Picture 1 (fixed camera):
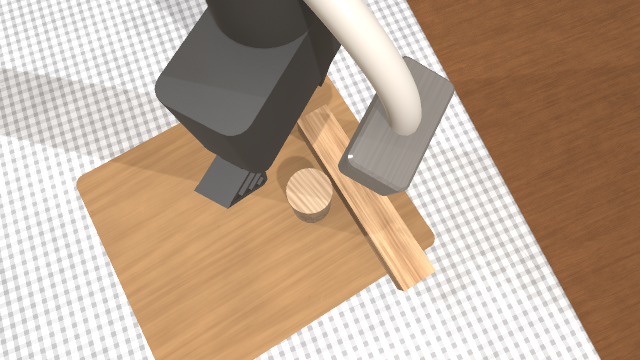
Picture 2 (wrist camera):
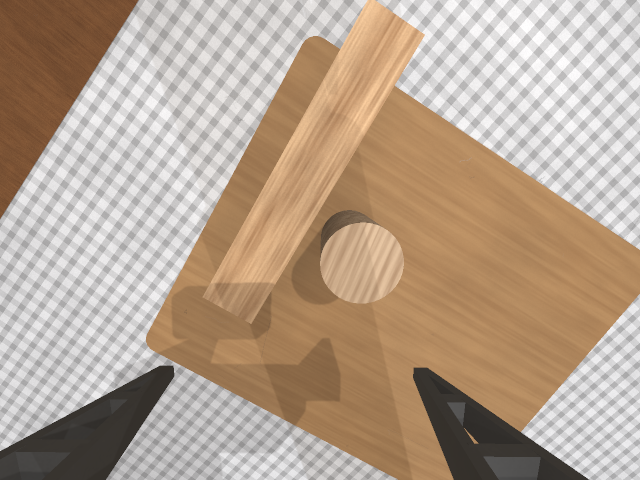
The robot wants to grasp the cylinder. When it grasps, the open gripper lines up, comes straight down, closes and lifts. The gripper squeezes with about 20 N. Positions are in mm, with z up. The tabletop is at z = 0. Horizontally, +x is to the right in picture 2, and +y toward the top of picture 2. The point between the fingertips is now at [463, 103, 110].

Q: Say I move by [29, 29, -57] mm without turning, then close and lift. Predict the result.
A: It's held firmly, and lifts cleanly.

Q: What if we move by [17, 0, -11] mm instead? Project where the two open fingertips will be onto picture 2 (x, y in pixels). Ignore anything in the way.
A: [231, 351] and [448, 353]

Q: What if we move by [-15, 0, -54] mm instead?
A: [197, 307] and [354, 308]
